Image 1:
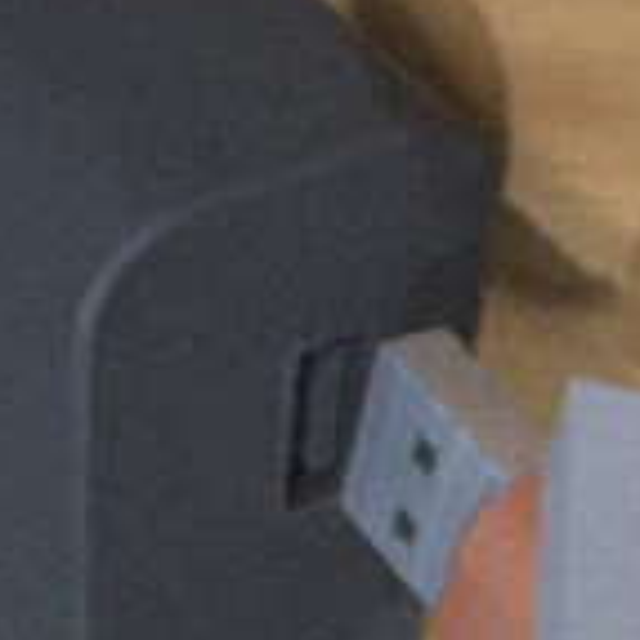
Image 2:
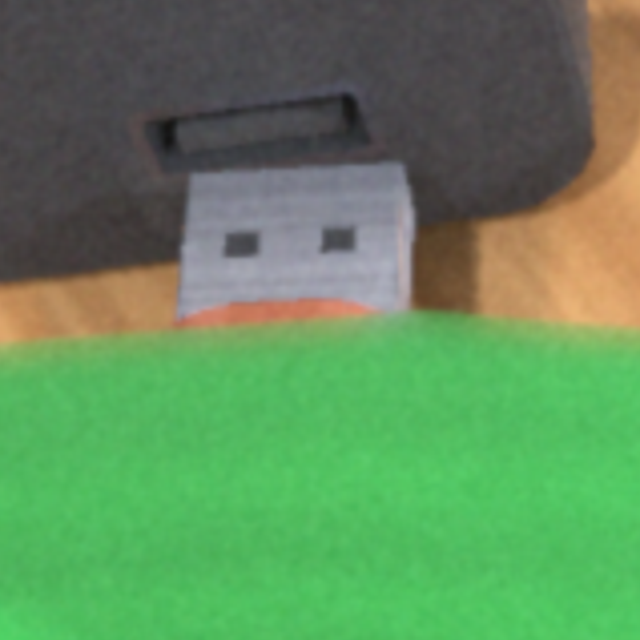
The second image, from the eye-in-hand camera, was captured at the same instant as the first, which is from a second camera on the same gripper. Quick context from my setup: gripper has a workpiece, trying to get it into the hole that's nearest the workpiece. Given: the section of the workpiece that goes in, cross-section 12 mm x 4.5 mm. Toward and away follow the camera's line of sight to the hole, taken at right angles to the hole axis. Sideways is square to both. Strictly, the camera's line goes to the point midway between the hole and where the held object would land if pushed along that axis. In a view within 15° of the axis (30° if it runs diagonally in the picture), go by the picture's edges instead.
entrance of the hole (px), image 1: (325, 422)
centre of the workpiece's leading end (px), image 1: (389, 415)
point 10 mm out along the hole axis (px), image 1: (432, 531)
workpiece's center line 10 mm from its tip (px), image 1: (494, 532)
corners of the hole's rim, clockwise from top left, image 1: (298, 353), (369, 325), (349, 484), (283, 513)
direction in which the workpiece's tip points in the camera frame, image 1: [-0.60, -0.68, 0.43]
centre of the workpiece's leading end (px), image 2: (302, 192)
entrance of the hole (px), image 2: (257, 133)
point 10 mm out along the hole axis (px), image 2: (252, 272)
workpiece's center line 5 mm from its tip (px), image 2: (297, 259)
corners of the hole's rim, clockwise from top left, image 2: (139, 121), (353, 90), (373, 146), (164, 175)
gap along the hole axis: 3.1 mm
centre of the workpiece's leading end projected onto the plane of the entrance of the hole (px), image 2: (303, 150)
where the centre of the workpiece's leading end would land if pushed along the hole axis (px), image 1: (356, 382)

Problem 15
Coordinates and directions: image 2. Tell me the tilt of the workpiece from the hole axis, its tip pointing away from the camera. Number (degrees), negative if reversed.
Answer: 2

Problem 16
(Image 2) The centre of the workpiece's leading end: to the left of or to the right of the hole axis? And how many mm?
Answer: 2.6 mm right

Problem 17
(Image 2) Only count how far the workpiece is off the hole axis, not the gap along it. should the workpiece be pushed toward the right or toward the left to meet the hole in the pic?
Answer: toward the left

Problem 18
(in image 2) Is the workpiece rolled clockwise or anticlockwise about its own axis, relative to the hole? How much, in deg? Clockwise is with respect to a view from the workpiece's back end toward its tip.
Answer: 6° clockwise

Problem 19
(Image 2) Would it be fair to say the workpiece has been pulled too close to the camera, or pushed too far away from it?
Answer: pushed

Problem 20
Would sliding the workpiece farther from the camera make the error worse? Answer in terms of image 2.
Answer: Yes

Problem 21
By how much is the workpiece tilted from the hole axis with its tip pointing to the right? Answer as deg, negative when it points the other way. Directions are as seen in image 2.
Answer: 2

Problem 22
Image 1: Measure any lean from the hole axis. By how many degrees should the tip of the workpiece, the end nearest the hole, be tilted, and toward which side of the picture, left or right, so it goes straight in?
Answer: 3° to the left

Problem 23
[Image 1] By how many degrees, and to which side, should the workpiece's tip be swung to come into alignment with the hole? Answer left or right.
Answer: 3 degrees, left
